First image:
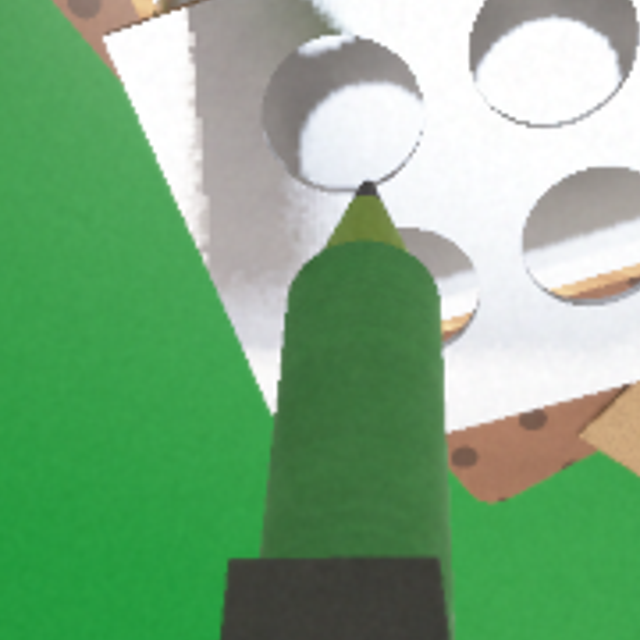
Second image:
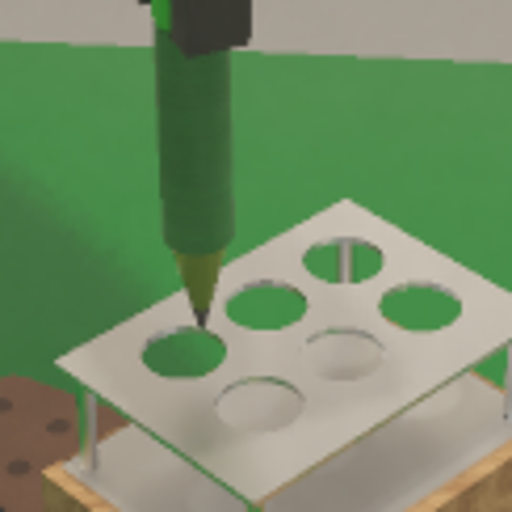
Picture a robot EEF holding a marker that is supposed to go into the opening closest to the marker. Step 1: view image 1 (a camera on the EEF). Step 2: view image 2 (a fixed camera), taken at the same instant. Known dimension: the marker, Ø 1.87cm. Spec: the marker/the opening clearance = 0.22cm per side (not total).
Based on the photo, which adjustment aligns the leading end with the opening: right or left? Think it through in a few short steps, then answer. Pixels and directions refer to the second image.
Leading end at (202, 326), opening at (183, 352)
Gap along the axis ≈ 10.9 mm
Pushed straight in, it lands at (203, 359)
Its miss has a component of 19.0 px right
Scale that way ≈ 3.76 px/mm
Offset = 19.0 / 3.76 = 5.1 mm
So: Left

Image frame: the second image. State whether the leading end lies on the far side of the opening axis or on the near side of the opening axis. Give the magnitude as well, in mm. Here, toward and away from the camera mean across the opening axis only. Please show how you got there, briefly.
The second image: leading end at (202, 326), opening at (183, 352)
The first image: leading end at (367, 185), opening at (343, 117)
Let g be the gap along the axis, d the offset away from the second image's camera, and s the offset to the right in the second image
s ≈ 5.1 mm
In the second image it looks 6.5 mm out along the axis: 0.79 g + 0.61 d = 6.5
In the first image it looks 8.9 mm out along the axis: 0.39 g - 0.86 d + 0.33 s = 8.9
Solving: g = 10.9 mm, d = -3.5 mm
So: 3.5 mm to the near side

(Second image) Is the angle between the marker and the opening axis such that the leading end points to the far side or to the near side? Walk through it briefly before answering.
Leading end at (202, 326)
50 mm back along its center line: (196, 171)
If it were straight, that would be at (197, 166)
The difference has a component of 5.0 px to the near side
At about 2.2 px/mm, that's 5.0 / 2.2 = 2.3 mm
Its tail end leans asin(2.3 / 50) = 3° that way, so its leading end points to the far side
So: Far side

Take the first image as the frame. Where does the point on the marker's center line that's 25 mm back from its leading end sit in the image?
(364, 284)

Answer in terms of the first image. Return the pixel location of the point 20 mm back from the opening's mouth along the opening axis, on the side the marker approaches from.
(342, 181)

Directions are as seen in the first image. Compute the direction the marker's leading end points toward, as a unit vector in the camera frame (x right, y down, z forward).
[0.05, -0.69, 0.72]

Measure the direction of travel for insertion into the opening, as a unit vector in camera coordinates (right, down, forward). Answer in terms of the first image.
[0.03, -0.67, 0.75]

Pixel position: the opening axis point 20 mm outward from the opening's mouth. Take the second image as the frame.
(181, 291)

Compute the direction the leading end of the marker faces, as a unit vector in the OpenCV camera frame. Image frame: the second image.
[0.00, 0.85, 0.53]

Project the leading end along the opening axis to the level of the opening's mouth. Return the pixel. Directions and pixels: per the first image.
(367, 151)
